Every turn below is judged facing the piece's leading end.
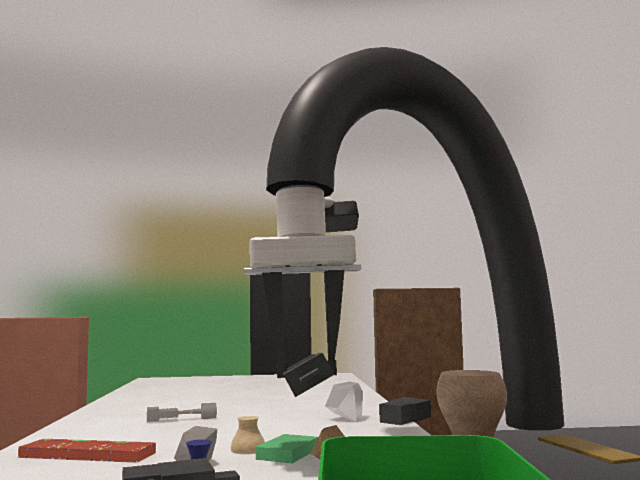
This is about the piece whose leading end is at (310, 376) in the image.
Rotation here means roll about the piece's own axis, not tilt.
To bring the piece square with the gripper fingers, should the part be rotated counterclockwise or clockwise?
Clockwise
